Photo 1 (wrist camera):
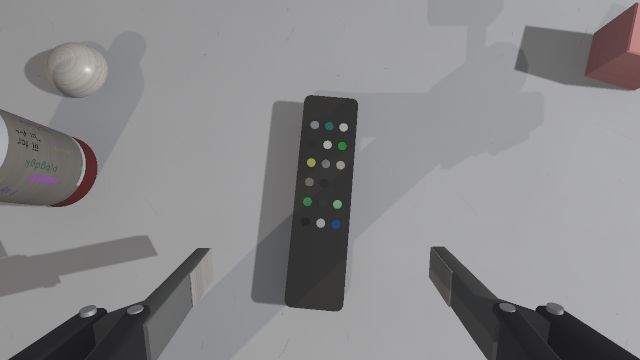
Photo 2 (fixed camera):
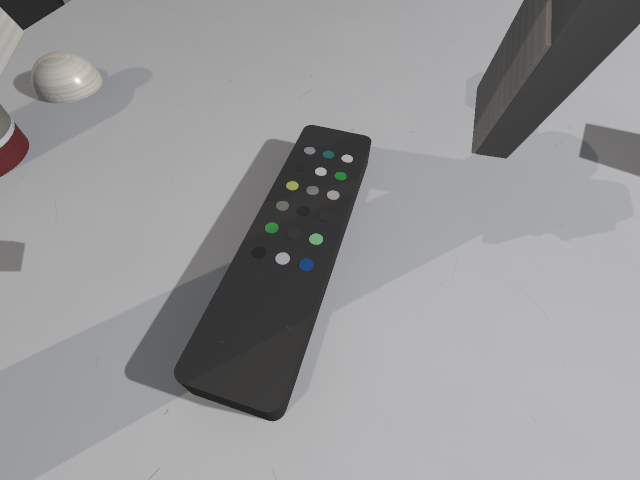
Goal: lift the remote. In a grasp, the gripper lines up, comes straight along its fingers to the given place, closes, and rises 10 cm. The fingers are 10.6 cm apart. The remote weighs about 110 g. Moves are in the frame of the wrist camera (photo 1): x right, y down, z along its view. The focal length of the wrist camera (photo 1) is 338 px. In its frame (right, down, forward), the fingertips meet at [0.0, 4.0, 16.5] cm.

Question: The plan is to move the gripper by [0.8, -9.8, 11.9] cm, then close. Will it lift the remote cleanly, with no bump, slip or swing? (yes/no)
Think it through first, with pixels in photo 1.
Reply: Open fingertips: [267, 112] and [393, 111]
Their height above the table: 1.7 cm
Way in: clear.
The fingers overlap it by 0.5 cm from their tips.
Width at the pads: 4.6 cm
Once gripped, the pads press on it about 10° from head-on.
Weight: about 110 g
Center of mass: [322, 199]
The pads can hold that.
Answer: yes

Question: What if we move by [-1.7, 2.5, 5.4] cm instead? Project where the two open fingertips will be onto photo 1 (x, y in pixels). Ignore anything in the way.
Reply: [213, 280] and [376, 279]

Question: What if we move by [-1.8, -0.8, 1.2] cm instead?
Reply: [186, 241] and [388, 240]

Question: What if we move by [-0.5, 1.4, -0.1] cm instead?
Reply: [201, 292] and [419, 291]

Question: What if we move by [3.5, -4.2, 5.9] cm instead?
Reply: [294, 177] and [454, 176]

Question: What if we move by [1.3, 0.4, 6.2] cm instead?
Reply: [261, 245] and [418, 244]

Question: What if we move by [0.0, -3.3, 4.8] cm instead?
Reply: [236, 192] and [404, 191]

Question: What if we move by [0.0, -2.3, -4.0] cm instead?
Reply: [178, 228] and [464, 226]

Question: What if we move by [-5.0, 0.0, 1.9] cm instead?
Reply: [131, 254] and [326, 253]
